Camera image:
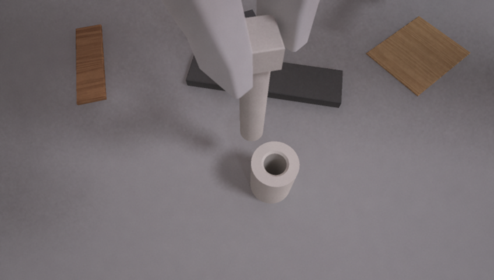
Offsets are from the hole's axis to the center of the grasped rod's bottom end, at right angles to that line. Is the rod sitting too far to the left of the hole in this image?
Yes
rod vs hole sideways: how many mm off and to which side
16.1 mm, left
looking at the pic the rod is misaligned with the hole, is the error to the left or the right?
to the left
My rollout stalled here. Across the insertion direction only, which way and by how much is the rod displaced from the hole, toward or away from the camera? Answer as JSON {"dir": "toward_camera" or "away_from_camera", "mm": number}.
{"dir": "away_from_camera", "mm": 15.0}
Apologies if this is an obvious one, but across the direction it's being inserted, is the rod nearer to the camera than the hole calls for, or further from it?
further
